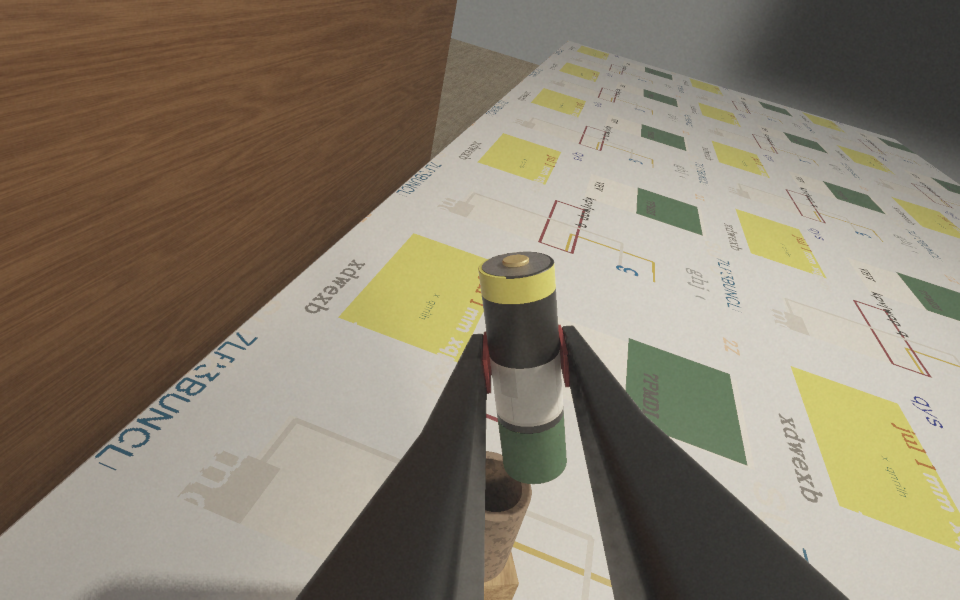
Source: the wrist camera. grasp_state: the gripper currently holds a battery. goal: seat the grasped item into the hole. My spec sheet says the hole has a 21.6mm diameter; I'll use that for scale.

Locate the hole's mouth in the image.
(490, 483)
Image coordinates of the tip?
(534, 461)
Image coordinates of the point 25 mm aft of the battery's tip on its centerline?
(528, 398)
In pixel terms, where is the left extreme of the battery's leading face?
(504, 457)
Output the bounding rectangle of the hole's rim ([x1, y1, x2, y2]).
[459, 458, 522, 511]
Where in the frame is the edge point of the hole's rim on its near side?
(481, 508)
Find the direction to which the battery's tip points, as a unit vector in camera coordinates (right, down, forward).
[0.12, 0.91, 0.40]
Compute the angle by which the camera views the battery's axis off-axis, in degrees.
48
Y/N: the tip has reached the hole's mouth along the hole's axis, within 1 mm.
No
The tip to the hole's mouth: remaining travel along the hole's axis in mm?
11 mm
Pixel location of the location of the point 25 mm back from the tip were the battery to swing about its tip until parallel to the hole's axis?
(555, 405)
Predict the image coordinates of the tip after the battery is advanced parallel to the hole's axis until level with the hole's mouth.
(526, 483)
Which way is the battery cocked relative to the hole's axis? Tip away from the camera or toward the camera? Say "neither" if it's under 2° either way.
neither
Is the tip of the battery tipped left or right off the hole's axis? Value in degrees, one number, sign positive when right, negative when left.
20
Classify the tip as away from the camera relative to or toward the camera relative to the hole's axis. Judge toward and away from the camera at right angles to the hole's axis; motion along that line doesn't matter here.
Away
